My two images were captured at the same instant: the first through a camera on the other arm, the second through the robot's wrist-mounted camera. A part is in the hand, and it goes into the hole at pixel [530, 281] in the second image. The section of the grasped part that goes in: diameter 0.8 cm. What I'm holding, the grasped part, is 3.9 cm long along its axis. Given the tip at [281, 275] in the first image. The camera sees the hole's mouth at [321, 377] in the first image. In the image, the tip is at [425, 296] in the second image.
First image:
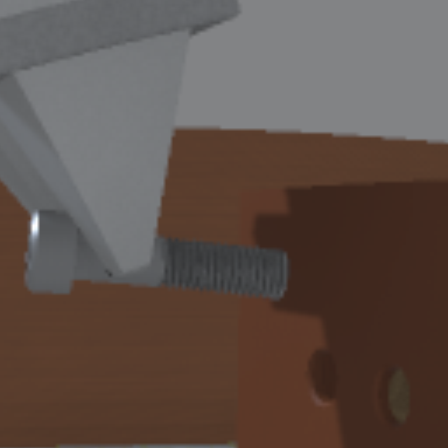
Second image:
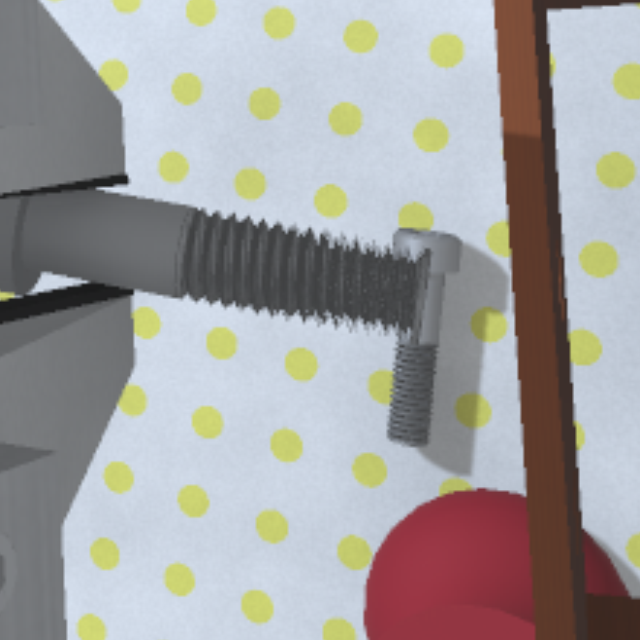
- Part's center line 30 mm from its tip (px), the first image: [89, 255]
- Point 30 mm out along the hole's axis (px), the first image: [146, 384]
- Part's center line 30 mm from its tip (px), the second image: [65, 229]
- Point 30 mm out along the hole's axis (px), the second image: [203, 281]
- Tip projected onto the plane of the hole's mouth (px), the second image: [523, 297]
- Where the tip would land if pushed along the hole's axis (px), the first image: [321, 275]
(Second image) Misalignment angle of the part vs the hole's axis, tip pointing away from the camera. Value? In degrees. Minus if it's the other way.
7.2
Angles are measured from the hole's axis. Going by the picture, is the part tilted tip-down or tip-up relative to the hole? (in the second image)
tip-down
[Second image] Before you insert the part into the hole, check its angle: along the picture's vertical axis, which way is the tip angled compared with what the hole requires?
Down
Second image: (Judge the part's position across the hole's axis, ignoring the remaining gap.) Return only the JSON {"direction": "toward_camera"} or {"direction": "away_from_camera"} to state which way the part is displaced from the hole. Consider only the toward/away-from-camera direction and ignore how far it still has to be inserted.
{"direction": "toward_camera"}
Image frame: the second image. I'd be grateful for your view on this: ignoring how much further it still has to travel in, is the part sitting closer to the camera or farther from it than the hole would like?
closer
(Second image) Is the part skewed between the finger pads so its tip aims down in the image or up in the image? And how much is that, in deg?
Down, 11.4°
